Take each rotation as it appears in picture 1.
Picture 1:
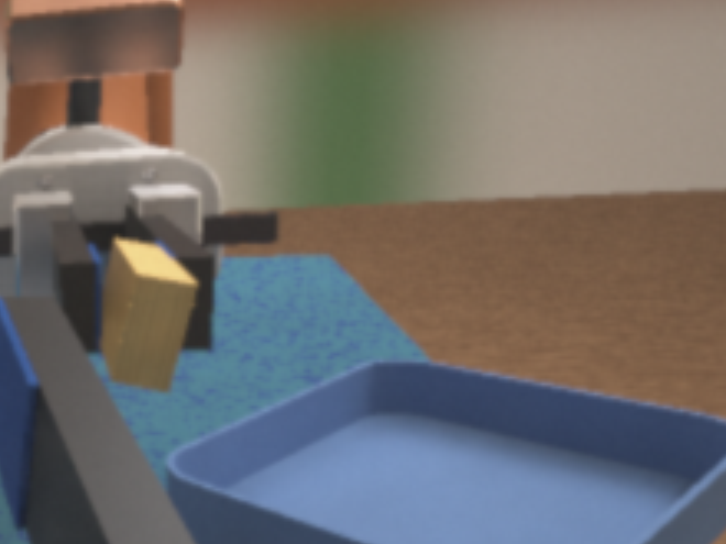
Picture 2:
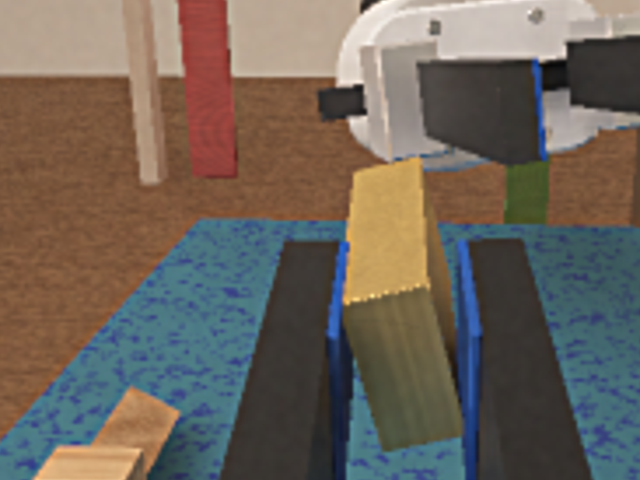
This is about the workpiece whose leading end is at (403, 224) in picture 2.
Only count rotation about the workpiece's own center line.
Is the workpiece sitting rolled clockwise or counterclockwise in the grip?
clockwise

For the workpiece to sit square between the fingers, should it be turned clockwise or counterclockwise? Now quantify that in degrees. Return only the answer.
13 deg counterclockwise
